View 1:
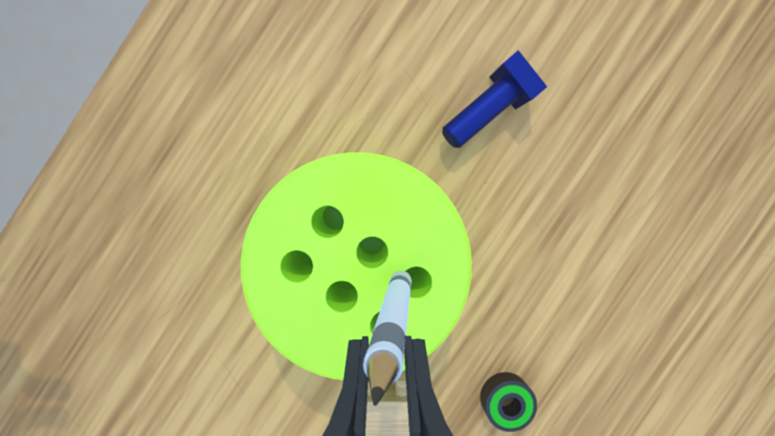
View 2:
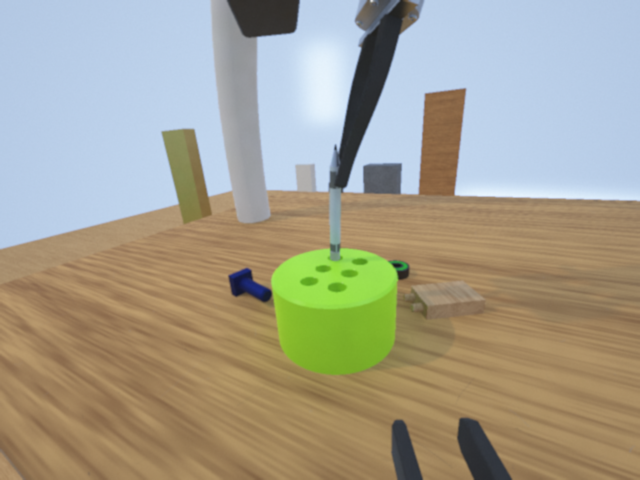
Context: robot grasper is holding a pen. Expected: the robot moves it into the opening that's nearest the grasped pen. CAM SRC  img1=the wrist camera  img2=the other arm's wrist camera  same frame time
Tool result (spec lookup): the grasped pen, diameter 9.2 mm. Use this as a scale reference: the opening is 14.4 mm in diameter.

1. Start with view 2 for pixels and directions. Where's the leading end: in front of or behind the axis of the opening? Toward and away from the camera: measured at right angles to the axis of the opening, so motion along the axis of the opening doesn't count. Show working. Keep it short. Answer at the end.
View 2: leading end at (335, 259), opening at (335, 257)
View 1: leading end at (400, 280), opening at (416, 282)
Let g be the gap along the axis, d the offset away from view 2's camera, and s the offset to the right in view 2
s ≈ -0.4 mm
In view 2 it looks -1.3 mm out along the axis: 0.91 g + 0.41 d = -1.3
In view 1 it looks -5.6 mm across the axis (right is positive): 0.8 d - 0.6 s = -5.6
Solving: g = 1.9 mm, d = -7.3 mm
Answer: In front
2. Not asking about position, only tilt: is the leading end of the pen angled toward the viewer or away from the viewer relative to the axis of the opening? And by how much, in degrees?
Away, 7°
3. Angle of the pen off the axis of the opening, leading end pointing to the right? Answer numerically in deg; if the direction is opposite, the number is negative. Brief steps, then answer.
Leading end at (335, 259)
50 mm back along its center line: (335, 206)
If it were straight, that would be at (332, 204)
The difference has a component of 2.6 px to the right
At about 1.21 px/mm, that's 2.6 / 1.21 = 2.1 mm
Its back end leans asin(2.1 / 50) = 2° that way, so its leading end points to the left
Answer: -2
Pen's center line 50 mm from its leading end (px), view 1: (393, 318)
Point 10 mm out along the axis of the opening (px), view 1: (419, 287)
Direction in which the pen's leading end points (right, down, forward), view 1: [0.08, -0.08, 0.99]
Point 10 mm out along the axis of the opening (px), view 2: (334, 247)
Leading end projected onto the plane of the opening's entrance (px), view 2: (335, 260)
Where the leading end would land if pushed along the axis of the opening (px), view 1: (400, 279)
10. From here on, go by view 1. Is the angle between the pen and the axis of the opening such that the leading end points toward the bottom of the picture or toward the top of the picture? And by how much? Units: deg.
Up, 1°
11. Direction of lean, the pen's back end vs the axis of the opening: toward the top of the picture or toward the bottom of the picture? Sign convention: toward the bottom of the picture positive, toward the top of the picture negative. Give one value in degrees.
+1
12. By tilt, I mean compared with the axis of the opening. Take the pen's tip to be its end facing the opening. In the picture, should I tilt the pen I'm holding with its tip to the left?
Yes
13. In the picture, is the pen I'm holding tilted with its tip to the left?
No
